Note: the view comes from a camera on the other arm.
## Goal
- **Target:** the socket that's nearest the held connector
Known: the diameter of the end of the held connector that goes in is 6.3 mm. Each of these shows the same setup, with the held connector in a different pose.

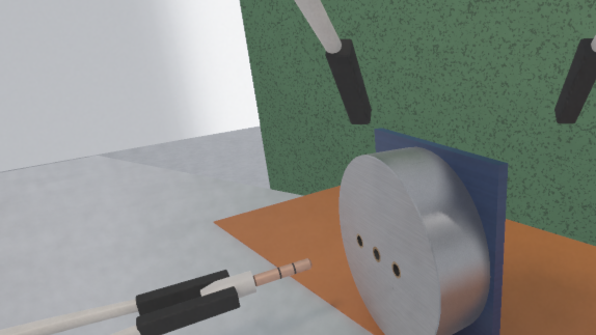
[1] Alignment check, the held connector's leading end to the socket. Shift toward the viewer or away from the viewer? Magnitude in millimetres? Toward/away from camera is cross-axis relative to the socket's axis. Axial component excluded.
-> 2.1 mm toward
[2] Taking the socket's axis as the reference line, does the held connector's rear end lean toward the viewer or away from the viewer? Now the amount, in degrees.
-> 2.4° away
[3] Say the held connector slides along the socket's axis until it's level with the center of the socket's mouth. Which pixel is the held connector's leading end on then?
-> [360, 247]

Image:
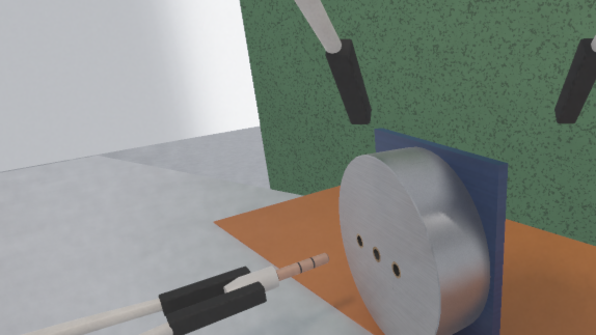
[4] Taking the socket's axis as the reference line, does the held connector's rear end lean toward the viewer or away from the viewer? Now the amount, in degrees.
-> 4.6° toward
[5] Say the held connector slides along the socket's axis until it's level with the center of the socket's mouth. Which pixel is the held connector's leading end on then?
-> [361, 246]

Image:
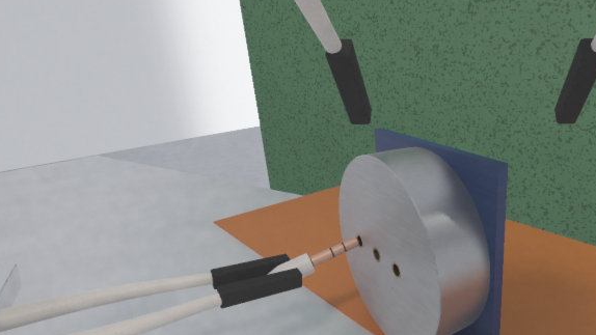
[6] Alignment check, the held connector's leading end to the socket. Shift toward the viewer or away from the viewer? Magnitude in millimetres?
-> 1.5 mm toward
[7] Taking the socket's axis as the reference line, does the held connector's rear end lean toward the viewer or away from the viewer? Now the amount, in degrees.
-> 8.4° away
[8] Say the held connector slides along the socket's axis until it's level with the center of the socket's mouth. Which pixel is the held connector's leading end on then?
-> [358, 240]

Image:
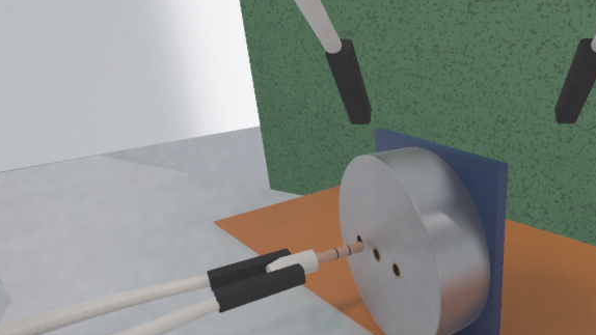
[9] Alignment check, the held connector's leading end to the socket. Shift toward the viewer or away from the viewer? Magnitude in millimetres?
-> 5.8 mm away
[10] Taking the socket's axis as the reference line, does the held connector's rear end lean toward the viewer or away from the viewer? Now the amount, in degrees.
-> 5.8° toward
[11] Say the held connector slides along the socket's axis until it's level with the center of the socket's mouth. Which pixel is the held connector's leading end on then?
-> [364, 245]

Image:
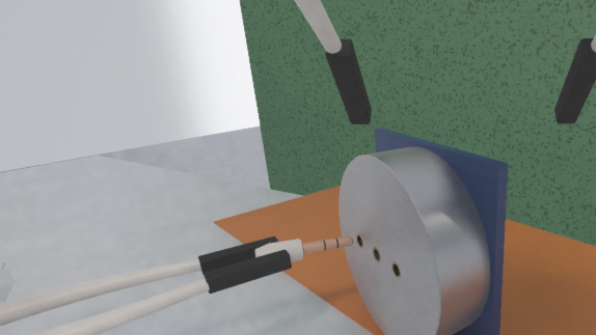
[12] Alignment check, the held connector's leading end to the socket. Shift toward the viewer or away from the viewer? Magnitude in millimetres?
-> 3.7 mm toward
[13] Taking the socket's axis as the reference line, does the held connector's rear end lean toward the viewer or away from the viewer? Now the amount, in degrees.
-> 2.6° away
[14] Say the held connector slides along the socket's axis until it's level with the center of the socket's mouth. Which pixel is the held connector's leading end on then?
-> [357, 239]

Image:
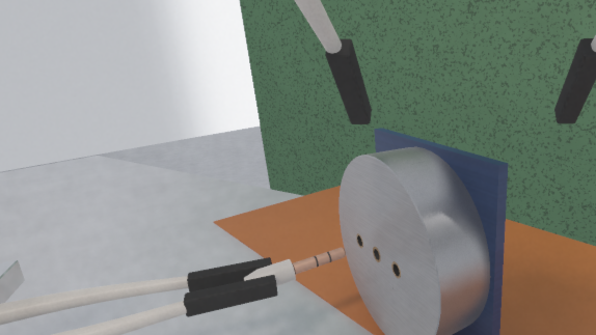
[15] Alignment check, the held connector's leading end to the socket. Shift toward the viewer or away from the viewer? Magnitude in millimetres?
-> 2.1 mm away
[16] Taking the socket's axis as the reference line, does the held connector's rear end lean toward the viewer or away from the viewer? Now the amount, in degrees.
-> 2.8° away
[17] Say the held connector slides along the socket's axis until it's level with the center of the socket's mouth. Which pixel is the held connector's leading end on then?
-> [362, 245]

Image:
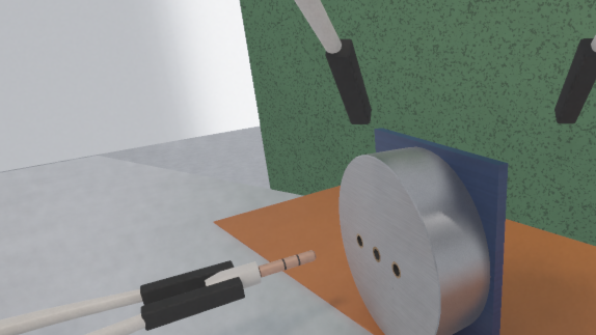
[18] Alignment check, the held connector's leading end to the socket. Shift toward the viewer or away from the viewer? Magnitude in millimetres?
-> 0.0 mm
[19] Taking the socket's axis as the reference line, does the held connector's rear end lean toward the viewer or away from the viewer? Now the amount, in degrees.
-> 0.0°
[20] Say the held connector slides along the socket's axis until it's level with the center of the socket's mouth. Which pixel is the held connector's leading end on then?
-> [359, 240]
